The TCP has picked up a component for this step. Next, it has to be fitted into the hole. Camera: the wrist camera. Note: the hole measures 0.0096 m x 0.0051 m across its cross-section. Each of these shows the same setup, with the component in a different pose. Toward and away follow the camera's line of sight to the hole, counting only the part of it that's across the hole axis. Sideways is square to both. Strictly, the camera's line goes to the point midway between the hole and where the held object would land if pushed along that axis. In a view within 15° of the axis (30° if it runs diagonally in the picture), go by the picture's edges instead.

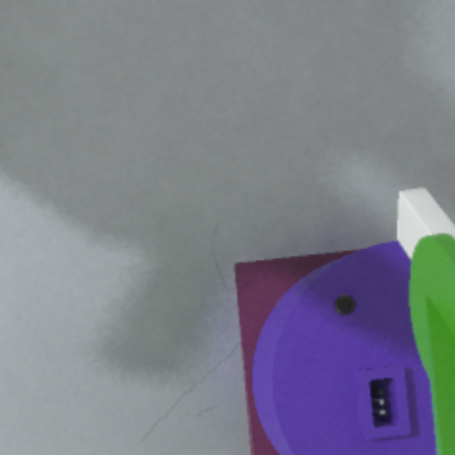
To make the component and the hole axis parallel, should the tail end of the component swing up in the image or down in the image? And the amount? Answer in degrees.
34.8° up

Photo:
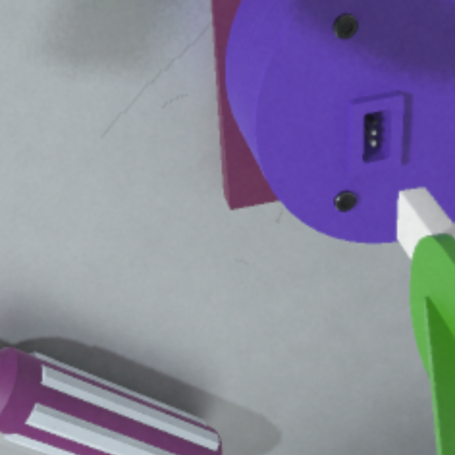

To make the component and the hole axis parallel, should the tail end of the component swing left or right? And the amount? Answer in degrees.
0.6° right

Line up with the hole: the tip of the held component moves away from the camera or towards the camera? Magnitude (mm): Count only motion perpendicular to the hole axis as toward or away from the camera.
5.1 mm towards

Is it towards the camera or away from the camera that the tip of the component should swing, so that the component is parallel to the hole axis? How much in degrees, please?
3.3° towards

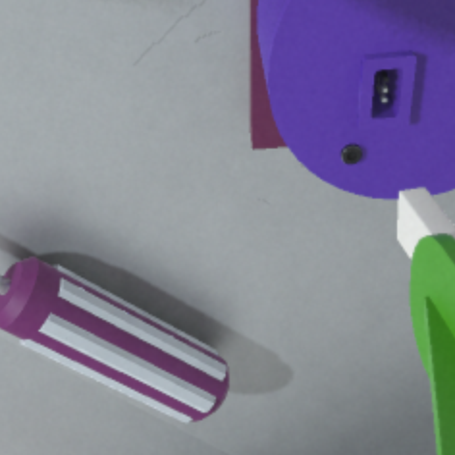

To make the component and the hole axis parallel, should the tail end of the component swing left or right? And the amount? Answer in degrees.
8.3° left

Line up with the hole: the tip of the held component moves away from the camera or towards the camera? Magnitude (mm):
7.6 mm towards

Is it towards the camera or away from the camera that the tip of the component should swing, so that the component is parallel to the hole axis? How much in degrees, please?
3.5° towards

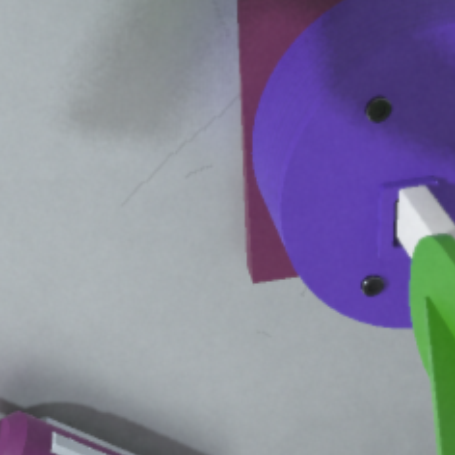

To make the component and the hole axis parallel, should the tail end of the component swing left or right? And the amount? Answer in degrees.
0.5° right

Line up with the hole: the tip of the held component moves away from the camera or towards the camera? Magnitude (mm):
2.1 mm away

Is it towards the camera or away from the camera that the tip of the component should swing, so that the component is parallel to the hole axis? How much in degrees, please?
0.8° away

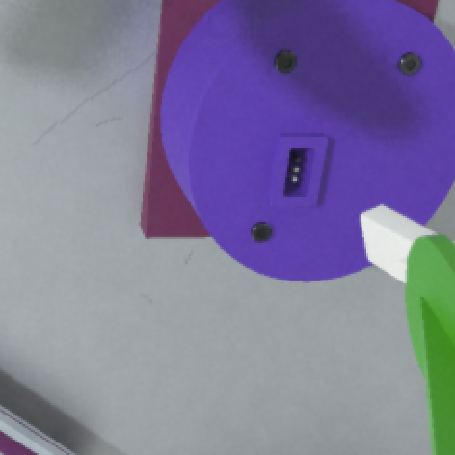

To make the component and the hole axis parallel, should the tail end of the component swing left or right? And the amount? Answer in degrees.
7.4° left

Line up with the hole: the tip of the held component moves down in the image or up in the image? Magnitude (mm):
1.6 mm up

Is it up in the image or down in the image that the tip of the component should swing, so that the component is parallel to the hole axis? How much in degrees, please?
5.1° up
